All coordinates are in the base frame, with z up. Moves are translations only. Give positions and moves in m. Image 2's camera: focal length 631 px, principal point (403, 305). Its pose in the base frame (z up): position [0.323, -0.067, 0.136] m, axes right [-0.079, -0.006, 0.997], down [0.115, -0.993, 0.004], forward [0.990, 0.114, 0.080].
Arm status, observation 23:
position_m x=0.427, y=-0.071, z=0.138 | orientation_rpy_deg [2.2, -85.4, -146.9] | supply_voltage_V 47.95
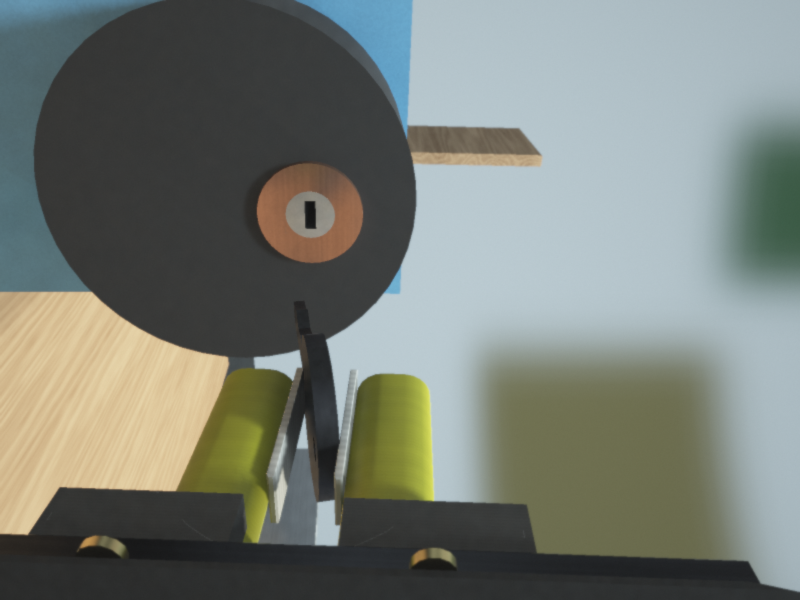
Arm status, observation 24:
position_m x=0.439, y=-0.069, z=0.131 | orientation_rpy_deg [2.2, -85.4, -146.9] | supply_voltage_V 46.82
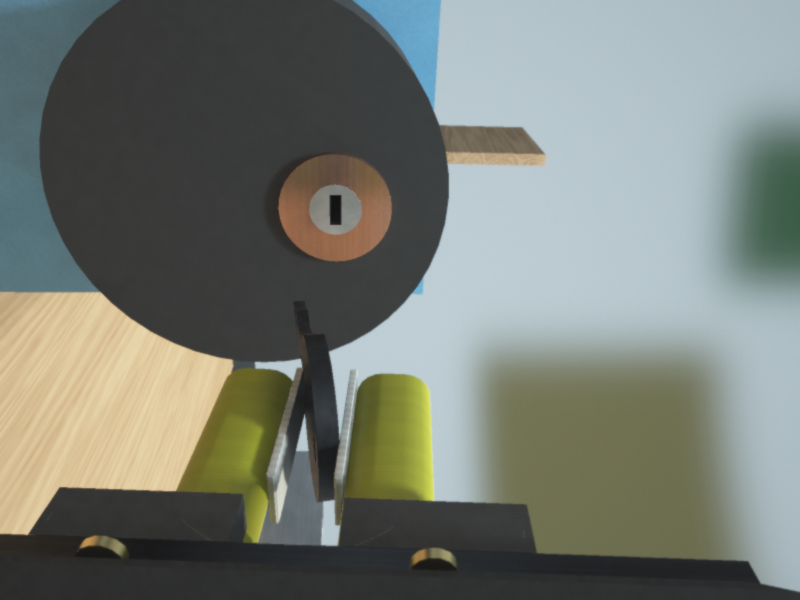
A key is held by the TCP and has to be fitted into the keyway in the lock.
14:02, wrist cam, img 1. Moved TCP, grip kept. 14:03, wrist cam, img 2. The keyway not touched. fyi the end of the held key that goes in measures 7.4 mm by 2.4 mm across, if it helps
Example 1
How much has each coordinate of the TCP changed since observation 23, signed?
x=0.012, y=0.002, z=-0.007

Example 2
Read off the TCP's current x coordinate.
0.439
